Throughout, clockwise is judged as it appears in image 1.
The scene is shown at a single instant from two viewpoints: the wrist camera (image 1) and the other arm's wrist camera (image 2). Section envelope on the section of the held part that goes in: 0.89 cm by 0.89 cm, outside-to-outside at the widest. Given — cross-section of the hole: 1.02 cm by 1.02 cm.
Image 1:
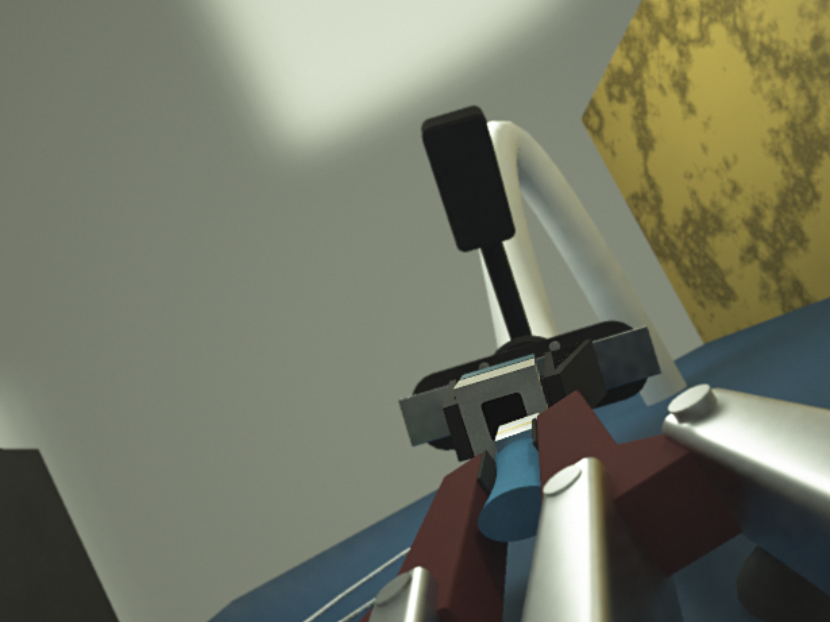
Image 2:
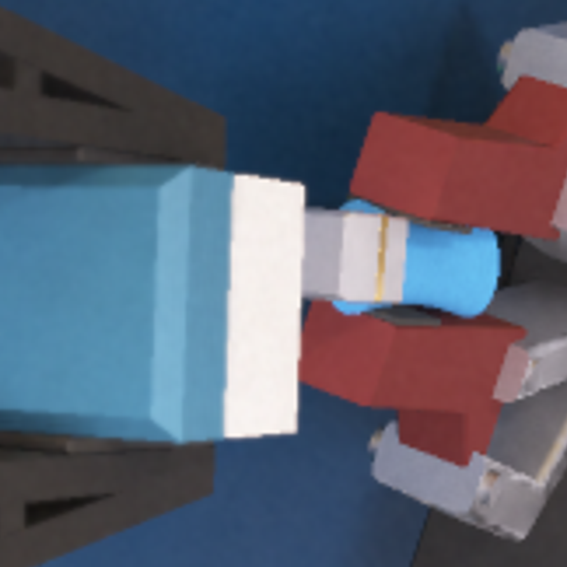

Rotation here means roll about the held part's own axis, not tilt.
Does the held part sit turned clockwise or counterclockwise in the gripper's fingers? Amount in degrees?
Clockwise, 14.4°
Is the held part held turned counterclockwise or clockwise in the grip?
Clockwise
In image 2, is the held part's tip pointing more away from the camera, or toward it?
Toward
